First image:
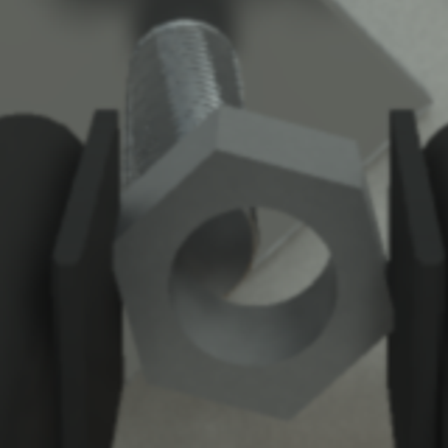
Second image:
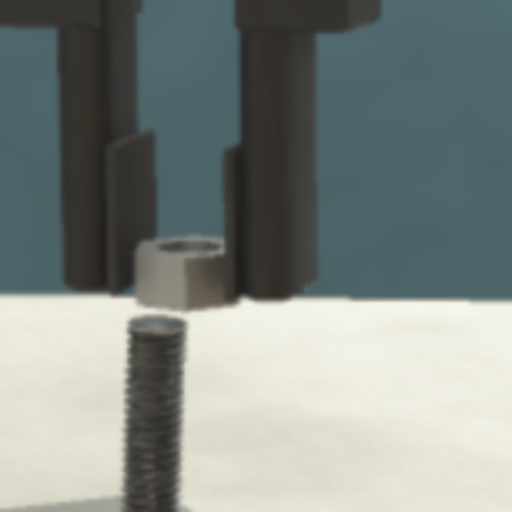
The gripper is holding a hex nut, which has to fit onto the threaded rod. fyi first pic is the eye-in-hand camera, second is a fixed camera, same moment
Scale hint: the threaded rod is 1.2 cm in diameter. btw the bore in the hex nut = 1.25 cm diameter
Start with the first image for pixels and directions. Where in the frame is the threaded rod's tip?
[187, 245]
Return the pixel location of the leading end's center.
[254, 232]
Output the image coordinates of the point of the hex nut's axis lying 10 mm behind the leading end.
[253, 286]
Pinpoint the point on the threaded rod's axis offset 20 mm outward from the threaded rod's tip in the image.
[188, 362]
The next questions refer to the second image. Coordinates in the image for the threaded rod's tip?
[157, 321]
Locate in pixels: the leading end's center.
[190, 300]
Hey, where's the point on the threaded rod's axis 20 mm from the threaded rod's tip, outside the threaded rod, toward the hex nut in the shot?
[161, 217]
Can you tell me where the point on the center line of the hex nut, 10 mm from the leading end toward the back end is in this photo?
[189, 247]
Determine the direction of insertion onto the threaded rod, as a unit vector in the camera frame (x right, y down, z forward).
[-0.04, 0.98, 0.19]
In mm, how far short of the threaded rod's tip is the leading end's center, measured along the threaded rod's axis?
4.1 mm
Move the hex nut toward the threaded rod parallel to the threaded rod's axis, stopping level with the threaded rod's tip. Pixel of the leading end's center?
[189, 321]
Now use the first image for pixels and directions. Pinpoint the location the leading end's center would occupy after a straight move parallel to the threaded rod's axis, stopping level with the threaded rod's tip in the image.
[252, 211]
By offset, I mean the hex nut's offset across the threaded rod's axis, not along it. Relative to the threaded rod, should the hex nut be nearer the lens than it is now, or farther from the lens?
Farther
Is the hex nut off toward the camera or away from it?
toward
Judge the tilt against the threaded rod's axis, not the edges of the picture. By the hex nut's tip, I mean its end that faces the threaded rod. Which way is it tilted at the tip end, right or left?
right
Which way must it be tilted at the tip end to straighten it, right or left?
left
